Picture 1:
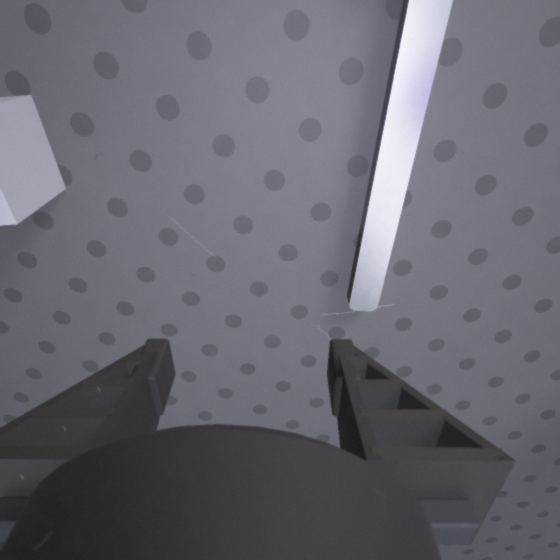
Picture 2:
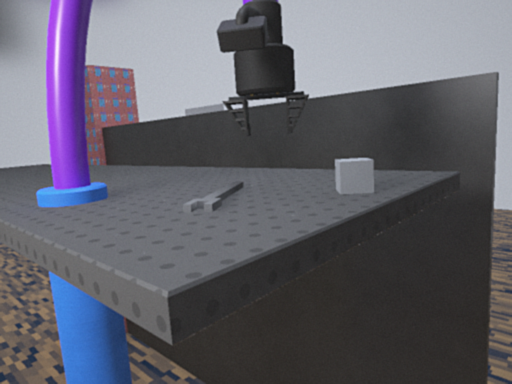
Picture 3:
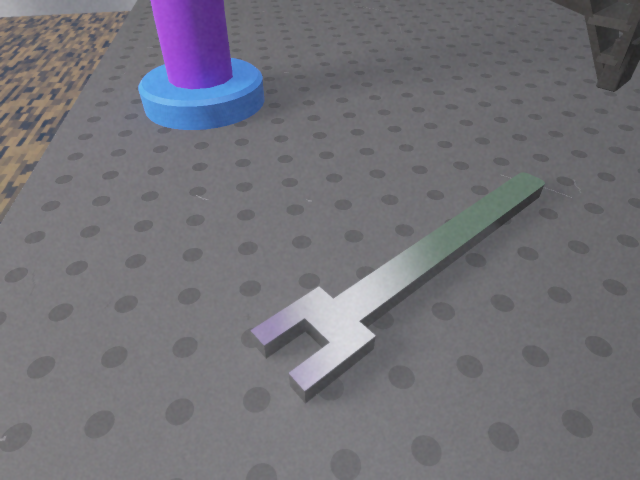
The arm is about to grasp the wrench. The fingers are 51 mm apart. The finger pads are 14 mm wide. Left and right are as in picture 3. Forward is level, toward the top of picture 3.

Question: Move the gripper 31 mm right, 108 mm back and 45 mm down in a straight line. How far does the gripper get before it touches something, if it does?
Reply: About 99 mm
